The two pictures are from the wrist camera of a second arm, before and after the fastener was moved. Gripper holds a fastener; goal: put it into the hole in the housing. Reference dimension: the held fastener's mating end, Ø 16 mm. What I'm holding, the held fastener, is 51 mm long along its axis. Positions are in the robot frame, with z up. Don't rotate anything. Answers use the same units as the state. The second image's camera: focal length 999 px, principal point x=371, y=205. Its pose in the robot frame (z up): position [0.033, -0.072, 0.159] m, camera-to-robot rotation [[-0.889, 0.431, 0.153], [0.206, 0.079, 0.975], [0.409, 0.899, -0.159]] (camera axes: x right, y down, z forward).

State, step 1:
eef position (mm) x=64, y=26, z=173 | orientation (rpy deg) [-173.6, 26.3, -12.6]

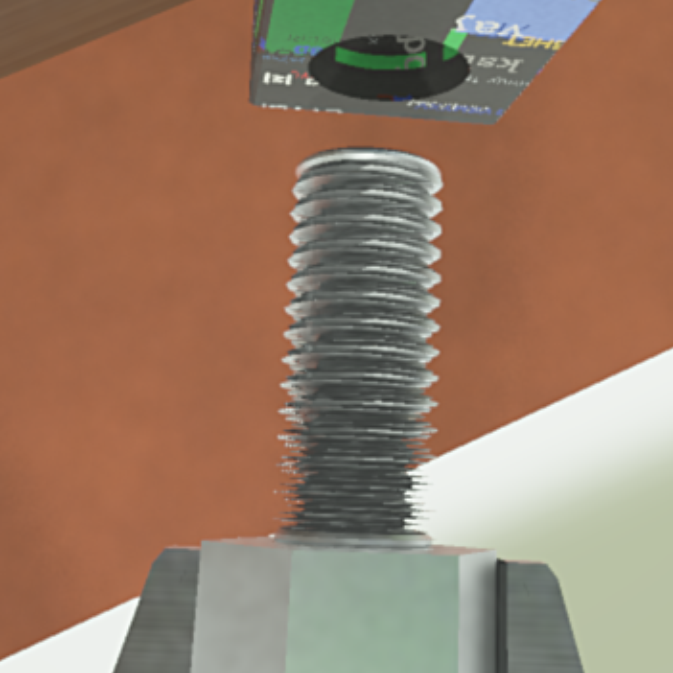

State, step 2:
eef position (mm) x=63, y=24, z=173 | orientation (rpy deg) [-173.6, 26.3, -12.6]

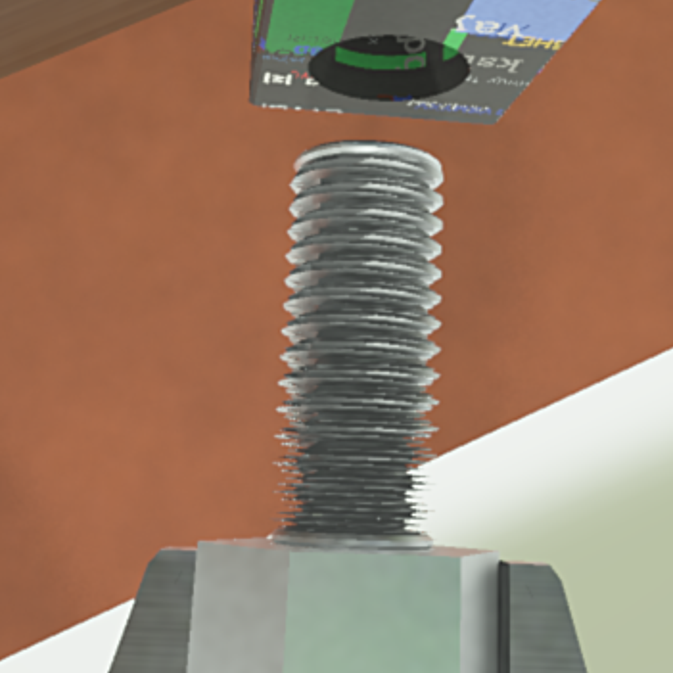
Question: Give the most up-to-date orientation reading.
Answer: [-173.6, 26.3, -12.6]
